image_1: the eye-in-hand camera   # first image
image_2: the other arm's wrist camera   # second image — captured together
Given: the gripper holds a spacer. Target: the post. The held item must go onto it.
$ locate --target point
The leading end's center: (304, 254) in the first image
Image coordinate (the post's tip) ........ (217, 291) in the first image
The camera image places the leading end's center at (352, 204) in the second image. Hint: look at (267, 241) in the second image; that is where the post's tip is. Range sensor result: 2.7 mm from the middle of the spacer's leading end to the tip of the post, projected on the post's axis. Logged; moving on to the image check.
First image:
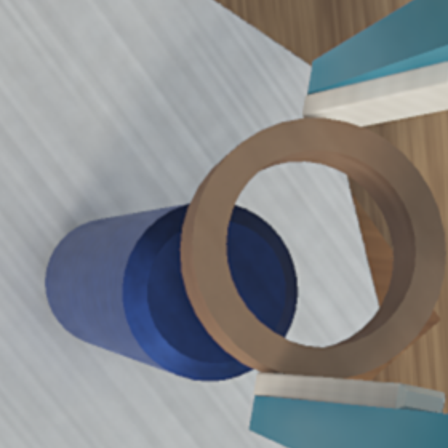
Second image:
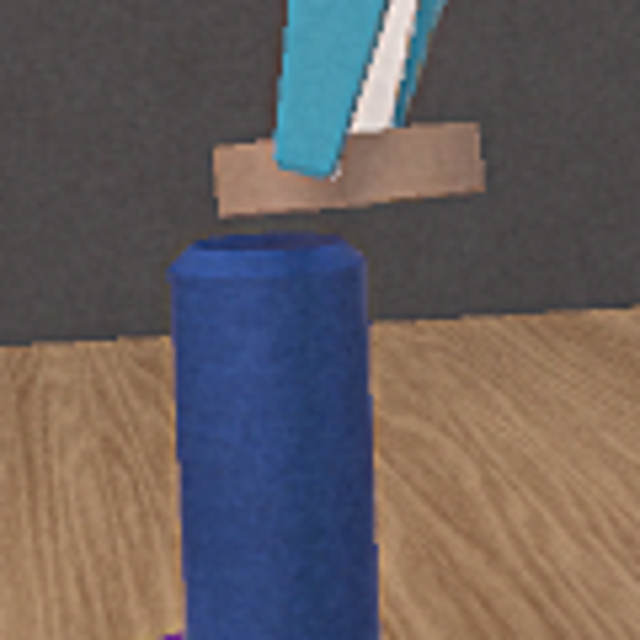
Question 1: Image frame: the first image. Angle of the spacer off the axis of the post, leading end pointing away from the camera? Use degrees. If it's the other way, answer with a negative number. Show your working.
Leading end at (304, 254)
10 mm back along its center line: (334, 243)
If it were straight, that would be at (340, 254)
The difference has a component of 6.5 px closer to the camera
At about 10.27 px/mm, that's 6.5 / 10.27 = 0.6 mm
Its back end leans asin(0.6 / 10) = 3° that way, so its leading end points farther from the camera
=> 3
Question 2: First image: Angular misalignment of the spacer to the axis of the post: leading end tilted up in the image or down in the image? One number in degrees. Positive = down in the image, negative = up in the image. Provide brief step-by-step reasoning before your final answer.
Leading end at (304, 254)
10 mm back along its center line: (334, 243)
If it were straight, that would be at (340, 254)
The difference has a component of 10.6 px up in the image
At about 10.98 px/mm, that's 10.6 / 10.98 = 1.0 mm
Its back end leans asin(1.0 / 10) = 6° that way, so its leading end points down in the image
=> 6
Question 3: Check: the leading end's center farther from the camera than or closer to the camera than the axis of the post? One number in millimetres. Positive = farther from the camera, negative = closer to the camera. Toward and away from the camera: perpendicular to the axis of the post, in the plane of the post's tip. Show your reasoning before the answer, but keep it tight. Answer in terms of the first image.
The first image: leading end at (304, 254), post at (217, 291)
The second image: leading end at (352, 204), post at (267, 241)
Let g be the gap along the axis, d the offset away from the first image's camera, and s the offset downward in the first image
s ≈ -3.9 mm
In the first image it looks 8.2 mm out along the axis: 0.26 g + 0.96 d + 0.06 s = 8.2
In the second image it looks 3.1 mm out along the axis: 0.99 g - 0.12 s = 3.1
Solving: g = 2.7 mm, d = 8.1 mm
=> 8.1
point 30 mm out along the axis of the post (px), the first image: (322, 301)
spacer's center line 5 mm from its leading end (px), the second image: (347, 151)
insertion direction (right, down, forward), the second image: [0.03, 0.99, 0.11]
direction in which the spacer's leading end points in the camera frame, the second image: [0.10, 0.99, 0.02]
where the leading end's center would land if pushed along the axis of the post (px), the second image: (353, 233)
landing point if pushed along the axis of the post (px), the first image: (295, 255)
